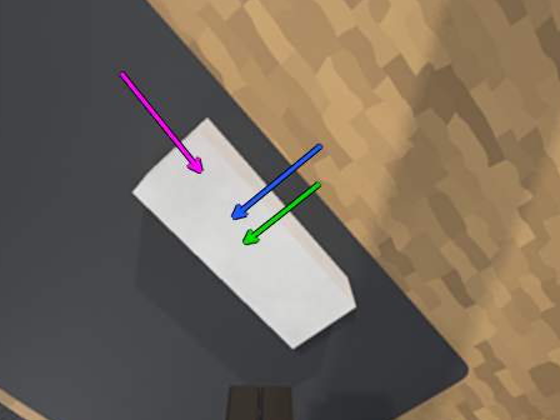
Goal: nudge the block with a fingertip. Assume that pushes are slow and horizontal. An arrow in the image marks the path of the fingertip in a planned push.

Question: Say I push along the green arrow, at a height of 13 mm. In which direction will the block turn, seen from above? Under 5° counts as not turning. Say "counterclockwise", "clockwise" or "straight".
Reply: straight
